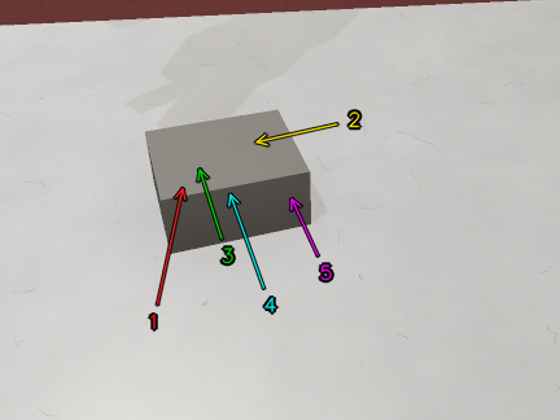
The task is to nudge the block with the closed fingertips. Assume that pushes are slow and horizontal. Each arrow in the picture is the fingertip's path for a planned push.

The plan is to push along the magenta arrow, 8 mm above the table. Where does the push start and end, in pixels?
From [317, 255] to [291, 198]

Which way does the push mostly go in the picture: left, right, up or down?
up

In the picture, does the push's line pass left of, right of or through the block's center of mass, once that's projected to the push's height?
Right of it

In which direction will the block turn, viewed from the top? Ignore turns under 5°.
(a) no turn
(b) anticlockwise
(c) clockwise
b
